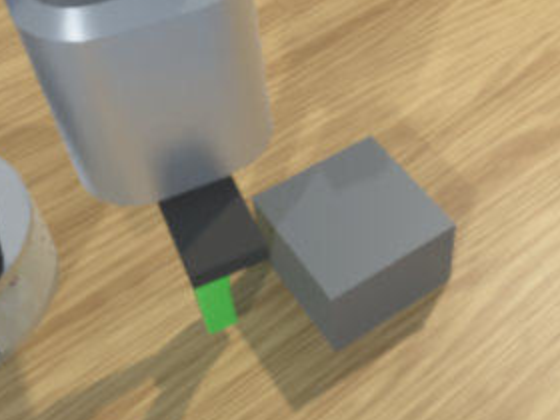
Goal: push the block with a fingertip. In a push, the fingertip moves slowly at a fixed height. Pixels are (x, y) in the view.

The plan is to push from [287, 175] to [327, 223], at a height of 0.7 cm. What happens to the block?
It slides along with almost no turn.
